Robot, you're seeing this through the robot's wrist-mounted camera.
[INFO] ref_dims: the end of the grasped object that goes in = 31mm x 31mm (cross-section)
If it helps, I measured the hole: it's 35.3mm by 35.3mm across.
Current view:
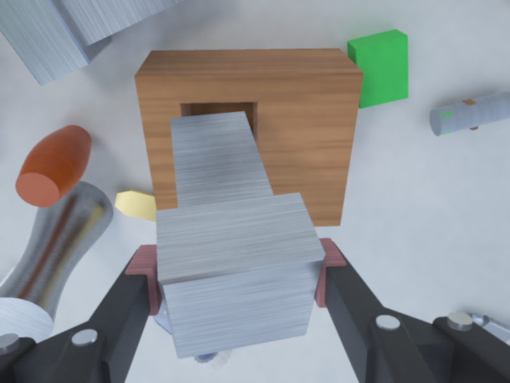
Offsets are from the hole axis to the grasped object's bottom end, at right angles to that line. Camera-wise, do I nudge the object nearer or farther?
farther

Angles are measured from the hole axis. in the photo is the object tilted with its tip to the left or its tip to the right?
left

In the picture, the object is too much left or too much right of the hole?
Too much left

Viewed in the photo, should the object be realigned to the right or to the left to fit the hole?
Right

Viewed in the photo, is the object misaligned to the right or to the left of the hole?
Left

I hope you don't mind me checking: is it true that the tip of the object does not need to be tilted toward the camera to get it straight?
Yes

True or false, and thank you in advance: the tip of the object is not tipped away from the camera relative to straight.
True
